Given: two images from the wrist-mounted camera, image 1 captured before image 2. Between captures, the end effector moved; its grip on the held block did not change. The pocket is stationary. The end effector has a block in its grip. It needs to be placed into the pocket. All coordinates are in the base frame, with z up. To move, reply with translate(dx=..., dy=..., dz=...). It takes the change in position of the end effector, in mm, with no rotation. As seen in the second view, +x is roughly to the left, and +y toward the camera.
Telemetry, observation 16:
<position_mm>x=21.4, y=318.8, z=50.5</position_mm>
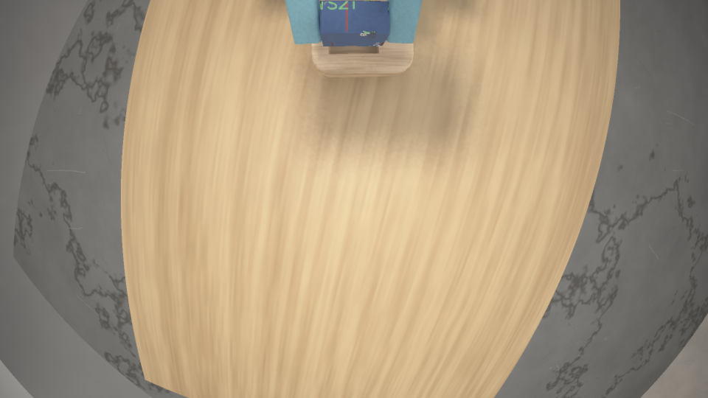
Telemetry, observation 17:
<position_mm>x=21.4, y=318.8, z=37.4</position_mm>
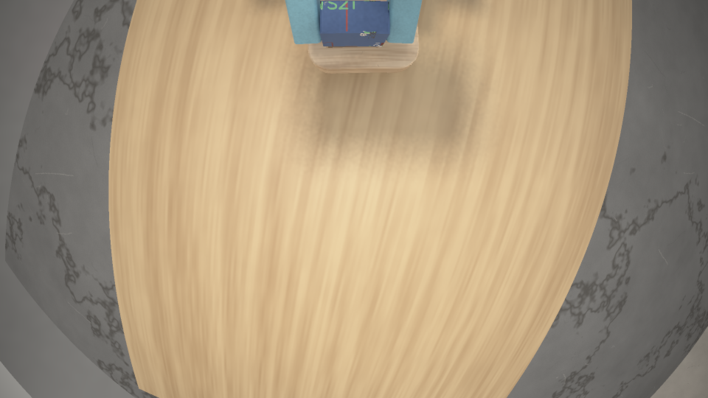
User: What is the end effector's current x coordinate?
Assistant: 21.4 mm
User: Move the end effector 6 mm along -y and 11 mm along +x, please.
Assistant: translate(dx=11.0, dy=-6.0, dz=0.0)
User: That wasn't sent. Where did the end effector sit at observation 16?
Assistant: x=21.4, y=318.8, z=50.5
